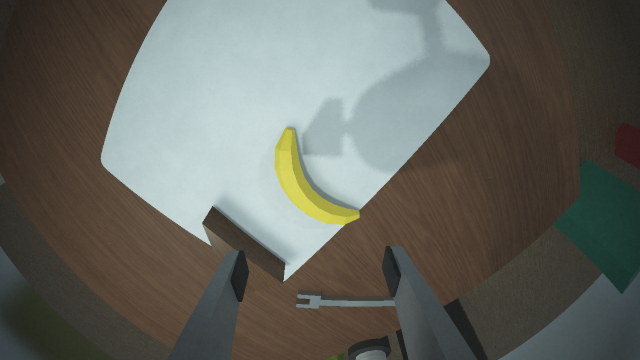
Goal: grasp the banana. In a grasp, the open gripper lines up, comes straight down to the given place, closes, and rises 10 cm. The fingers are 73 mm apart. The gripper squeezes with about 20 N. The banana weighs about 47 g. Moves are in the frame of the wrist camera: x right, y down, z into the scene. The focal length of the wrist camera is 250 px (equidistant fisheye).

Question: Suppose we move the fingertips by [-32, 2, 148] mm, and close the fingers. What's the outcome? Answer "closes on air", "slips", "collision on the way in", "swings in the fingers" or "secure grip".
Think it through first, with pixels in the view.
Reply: Open fingertips: [256, 220] and [321, 218]
Their height above the table: 10 mm
Way in: a finger hits the banana at [322, 219].
Answer: collision on the way in

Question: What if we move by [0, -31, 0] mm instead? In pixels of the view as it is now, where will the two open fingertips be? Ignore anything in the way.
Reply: [244, 203] and [385, 199]

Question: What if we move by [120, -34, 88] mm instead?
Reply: [411, 190] and [475, 187]

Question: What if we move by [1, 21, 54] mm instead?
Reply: [270, 265] and [366, 262]

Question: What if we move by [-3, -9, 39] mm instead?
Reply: [258, 230] and [366, 227]

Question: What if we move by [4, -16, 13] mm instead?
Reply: [258, 227] and [385, 223]

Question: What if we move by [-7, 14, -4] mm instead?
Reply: [234, 285] and [370, 283]

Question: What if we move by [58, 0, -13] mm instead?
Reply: [360, 271] and [485, 254]

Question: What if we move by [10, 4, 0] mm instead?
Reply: [265, 269] and [400, 262]
